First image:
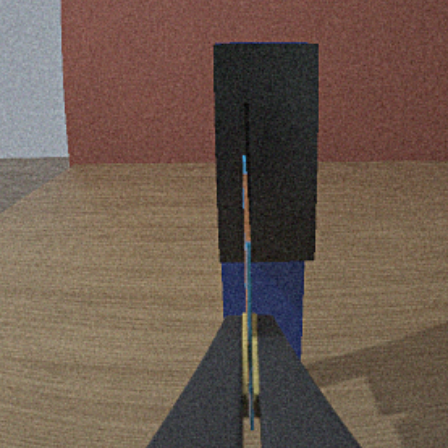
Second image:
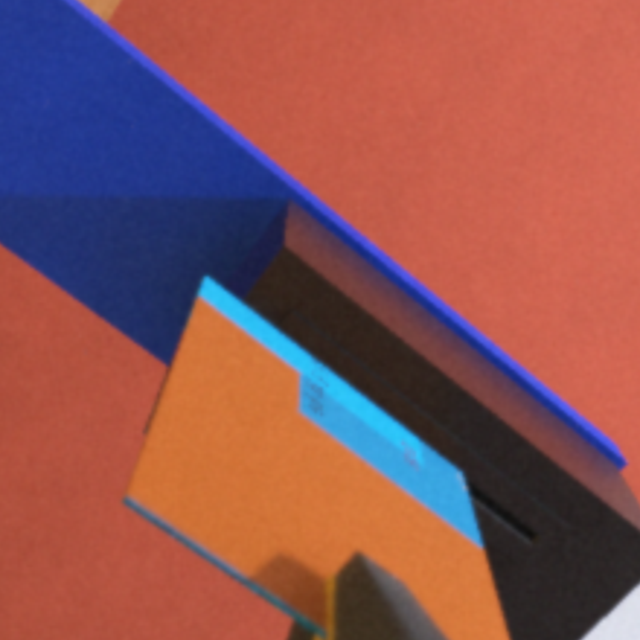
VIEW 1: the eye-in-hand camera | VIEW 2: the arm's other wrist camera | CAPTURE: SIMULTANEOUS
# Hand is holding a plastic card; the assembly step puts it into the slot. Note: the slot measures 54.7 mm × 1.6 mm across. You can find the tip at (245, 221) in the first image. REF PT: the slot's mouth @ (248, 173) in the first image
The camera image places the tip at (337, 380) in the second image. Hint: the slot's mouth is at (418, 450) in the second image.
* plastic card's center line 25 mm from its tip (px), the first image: (246, 246)
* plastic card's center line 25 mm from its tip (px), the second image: (340, 434)
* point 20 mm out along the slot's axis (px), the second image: (428, 497)
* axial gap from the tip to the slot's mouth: 1.5 mm
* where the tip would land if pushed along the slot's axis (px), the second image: (337, 377)
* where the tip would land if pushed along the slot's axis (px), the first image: (245, 220)
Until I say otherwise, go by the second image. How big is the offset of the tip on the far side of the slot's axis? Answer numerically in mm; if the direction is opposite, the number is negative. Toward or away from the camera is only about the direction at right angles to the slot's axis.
-15.1
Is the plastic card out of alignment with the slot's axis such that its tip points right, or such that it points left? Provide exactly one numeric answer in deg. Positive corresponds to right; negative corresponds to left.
0.2
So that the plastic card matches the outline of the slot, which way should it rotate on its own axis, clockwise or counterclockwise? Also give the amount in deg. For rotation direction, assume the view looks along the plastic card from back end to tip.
0.0 deg
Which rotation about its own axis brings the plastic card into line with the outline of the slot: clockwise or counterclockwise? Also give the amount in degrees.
0.0 deg
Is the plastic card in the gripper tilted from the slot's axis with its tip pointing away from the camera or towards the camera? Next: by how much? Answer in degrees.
0.4 deg towards
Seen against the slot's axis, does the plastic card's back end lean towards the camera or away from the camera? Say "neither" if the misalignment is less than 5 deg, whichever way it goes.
neither
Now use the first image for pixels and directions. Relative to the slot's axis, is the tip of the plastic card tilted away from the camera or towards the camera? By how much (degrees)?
0.1 deg away
